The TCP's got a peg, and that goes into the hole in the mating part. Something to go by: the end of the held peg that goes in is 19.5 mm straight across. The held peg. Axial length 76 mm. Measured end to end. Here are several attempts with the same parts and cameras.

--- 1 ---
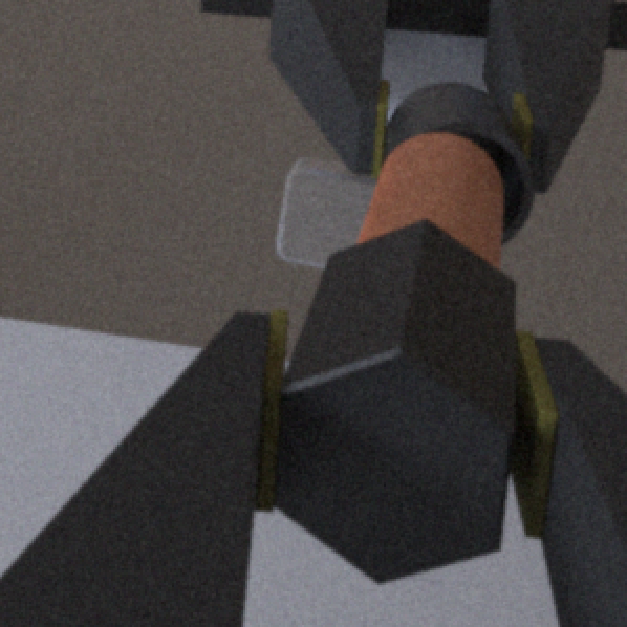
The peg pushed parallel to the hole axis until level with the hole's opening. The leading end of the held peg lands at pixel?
(438, 178)
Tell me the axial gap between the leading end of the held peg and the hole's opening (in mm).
4

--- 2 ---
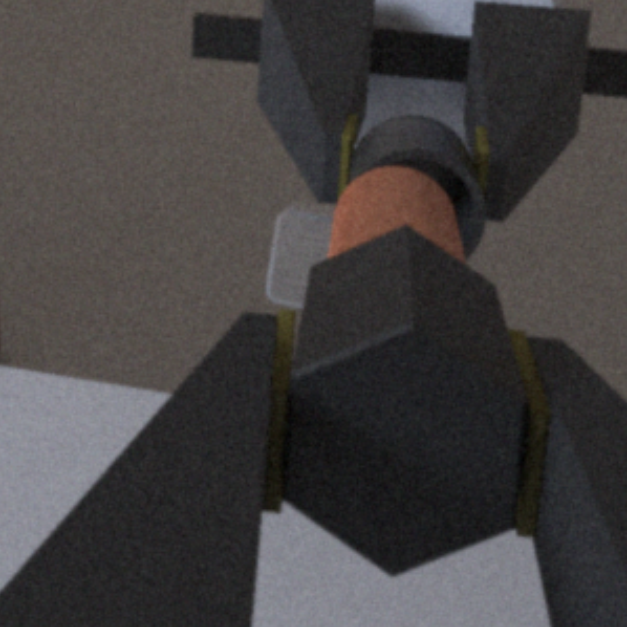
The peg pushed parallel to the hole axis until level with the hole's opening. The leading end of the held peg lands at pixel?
(392, 197)
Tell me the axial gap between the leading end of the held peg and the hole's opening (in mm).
12

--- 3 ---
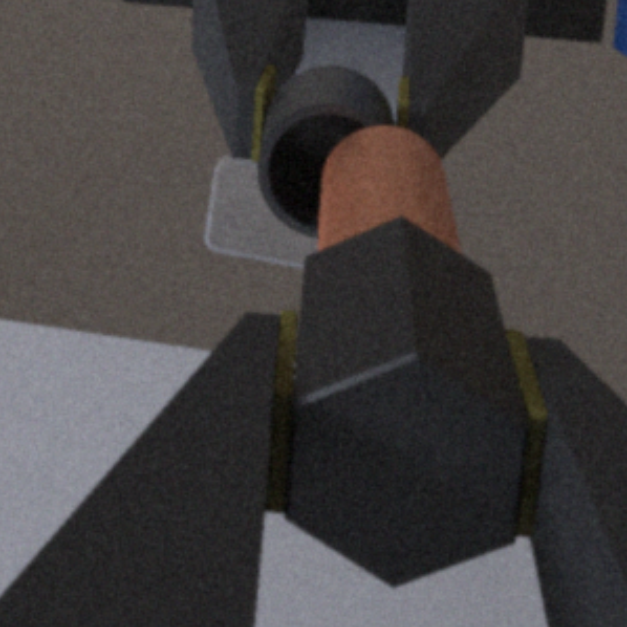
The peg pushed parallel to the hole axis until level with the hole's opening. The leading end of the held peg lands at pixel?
(383, 174)
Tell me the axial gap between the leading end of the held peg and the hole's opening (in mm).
2

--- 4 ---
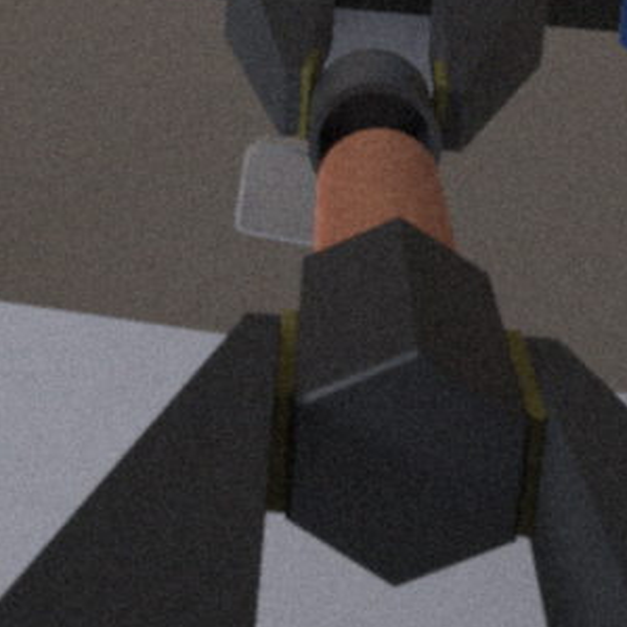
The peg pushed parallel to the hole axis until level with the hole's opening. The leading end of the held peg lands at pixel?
(374, 146)
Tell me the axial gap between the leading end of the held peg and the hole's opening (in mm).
17

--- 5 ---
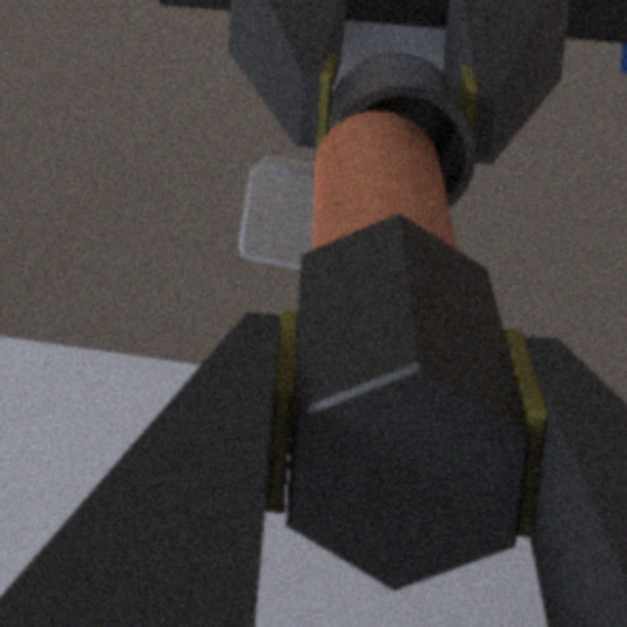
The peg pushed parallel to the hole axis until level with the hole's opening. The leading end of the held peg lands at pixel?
(375, 161)
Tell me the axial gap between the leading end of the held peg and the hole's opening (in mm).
1

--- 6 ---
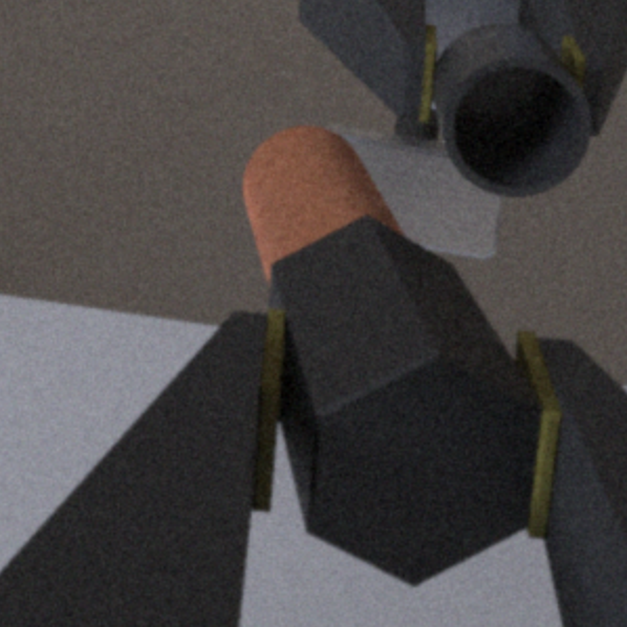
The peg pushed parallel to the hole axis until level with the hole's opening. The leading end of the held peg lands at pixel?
(302, 173)
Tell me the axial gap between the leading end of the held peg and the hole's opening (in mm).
3

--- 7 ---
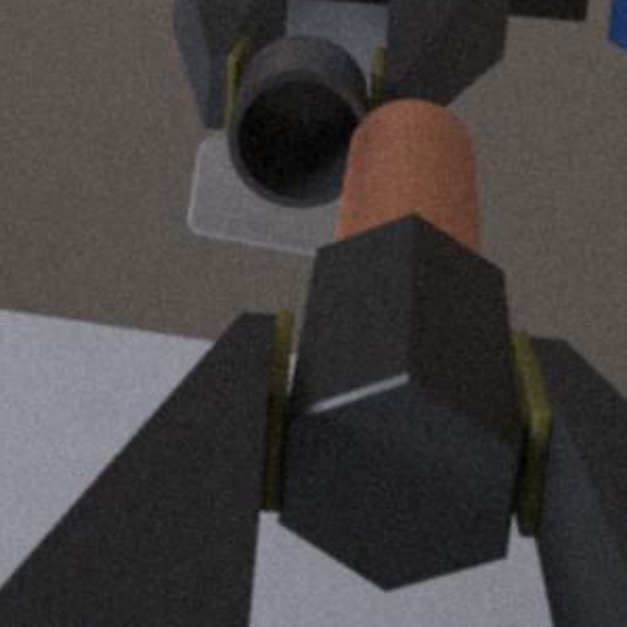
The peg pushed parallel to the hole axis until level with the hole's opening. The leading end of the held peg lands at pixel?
(411, 149)
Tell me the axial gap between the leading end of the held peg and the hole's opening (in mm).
1

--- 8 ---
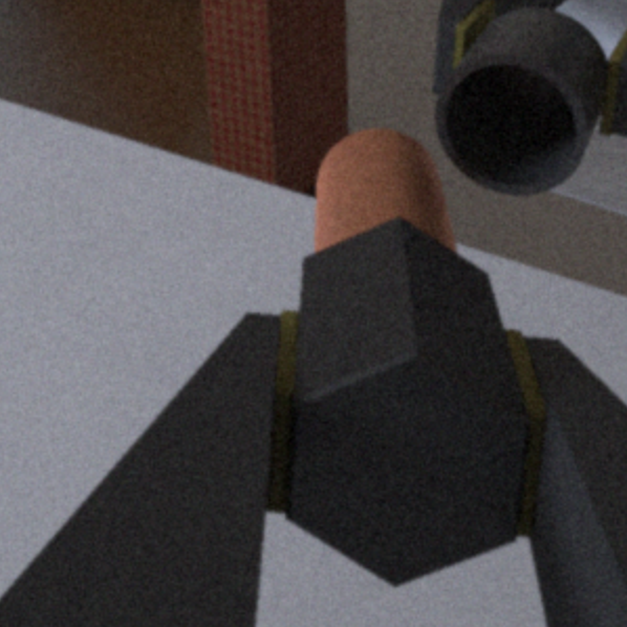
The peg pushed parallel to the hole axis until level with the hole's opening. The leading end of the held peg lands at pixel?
(384, 174)
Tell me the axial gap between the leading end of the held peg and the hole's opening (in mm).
3
